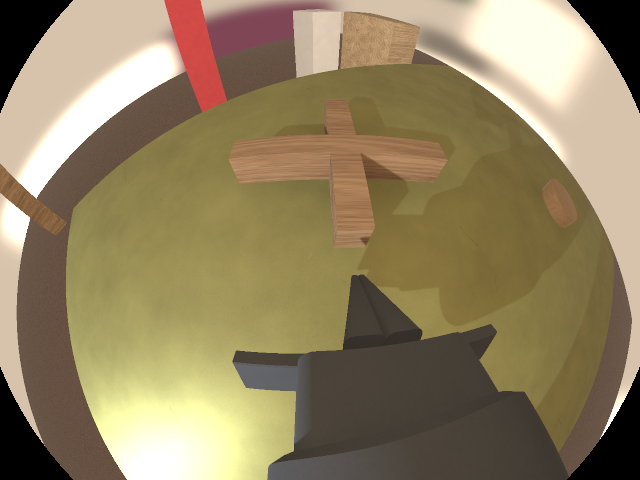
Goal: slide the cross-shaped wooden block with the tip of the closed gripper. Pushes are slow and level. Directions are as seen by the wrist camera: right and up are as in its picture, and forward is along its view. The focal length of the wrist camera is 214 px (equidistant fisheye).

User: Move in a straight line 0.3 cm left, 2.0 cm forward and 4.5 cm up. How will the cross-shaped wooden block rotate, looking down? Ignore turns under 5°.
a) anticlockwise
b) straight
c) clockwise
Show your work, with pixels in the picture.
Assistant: The push goes from (356, 286) to (347, 210).
In the picture, it goes mostly up.
The center of mass is at (342, 157).
The push's line passes through the center of mass.
Pushing up, through the center of mass, slides it with almost no turn.
Answer: b

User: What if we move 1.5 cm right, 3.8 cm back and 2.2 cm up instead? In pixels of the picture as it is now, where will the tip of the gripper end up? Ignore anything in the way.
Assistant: (411, 249)

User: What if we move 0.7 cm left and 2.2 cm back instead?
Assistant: (348, 297)
